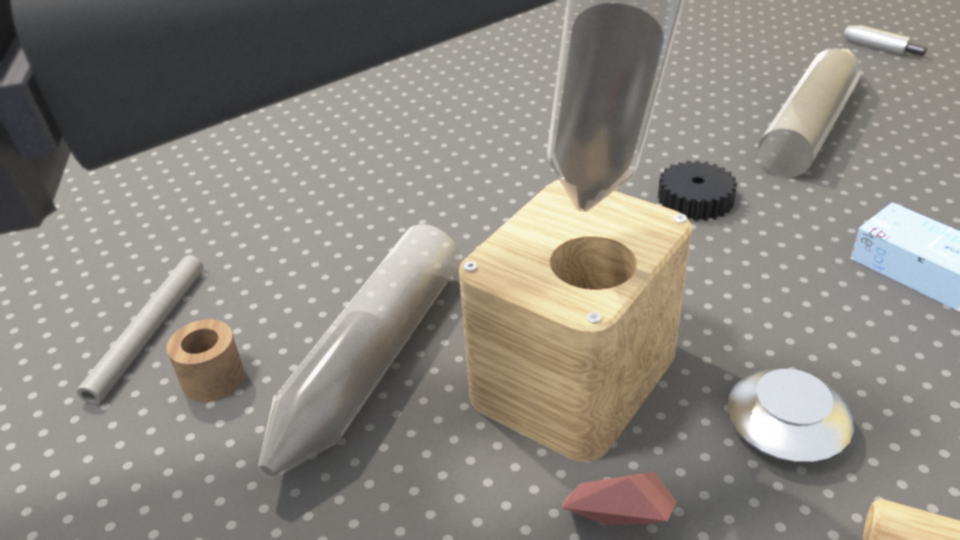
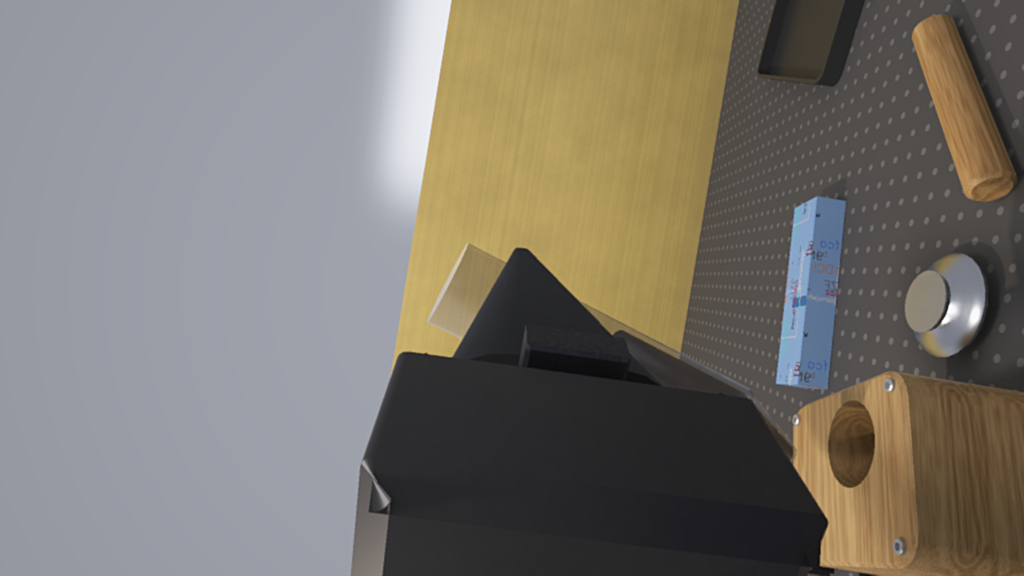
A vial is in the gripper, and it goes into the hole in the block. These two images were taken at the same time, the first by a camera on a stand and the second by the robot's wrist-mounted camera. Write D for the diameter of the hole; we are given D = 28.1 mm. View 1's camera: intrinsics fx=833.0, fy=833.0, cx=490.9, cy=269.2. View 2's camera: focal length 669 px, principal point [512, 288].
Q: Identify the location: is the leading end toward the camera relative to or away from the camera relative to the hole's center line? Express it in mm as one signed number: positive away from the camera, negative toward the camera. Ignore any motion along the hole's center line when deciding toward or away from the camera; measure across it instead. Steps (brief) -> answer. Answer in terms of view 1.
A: View 1: leading end at [583, 203], hole at [593, 261]
View 2: leading end at [789, 455], hole at [850, 443]
Let g be the gap along the axis, d the offset away from view 1's camera, and s the offset to the right in view 1
s ≈ -3.9 mm
In view 1 it looks 18.2 mm out along the axis: 0.78 g + 0.62 d + 0.01 s = 18.2
In view 2 it looks 7.0 mm across the axis (down is positive): 0.66 d - 0.75 s = 7.0
Solving: g = 18.5 mm, d = 6.2 mm
Answer: 6.2

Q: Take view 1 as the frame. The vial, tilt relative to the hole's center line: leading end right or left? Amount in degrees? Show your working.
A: Leading end at [583, 203]
50 mm back along its center line: [606, 90]
If it were straight, that would be at [588, 54]
The difference has a component of 19.5 px right
At about 3.71 px/mm, that's 19.5 / 3.71 = 5.3 mm
Its back end leans asin(5.3 / 50) = 6° that way, so its leading end points left
Answer: left, 6°

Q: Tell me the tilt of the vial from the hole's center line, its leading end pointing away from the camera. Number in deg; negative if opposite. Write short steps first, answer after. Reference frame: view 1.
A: If it were straight, the vial would be seen about 56° from end-on
It's seen about 38° from end-on
Its back end leans 56 - 38 = 18° toward the camera, so its leading end points away from the camera
Answer: 18
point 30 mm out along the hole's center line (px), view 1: [596, 183]
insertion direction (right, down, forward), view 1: [0.04, 0.78, 0.63]
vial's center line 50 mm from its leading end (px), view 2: [658, 389]
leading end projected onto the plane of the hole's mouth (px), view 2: [845, 464]
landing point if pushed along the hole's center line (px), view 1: [581, 249]

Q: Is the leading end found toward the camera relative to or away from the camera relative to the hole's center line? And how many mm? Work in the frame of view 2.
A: away, 2.1 mm
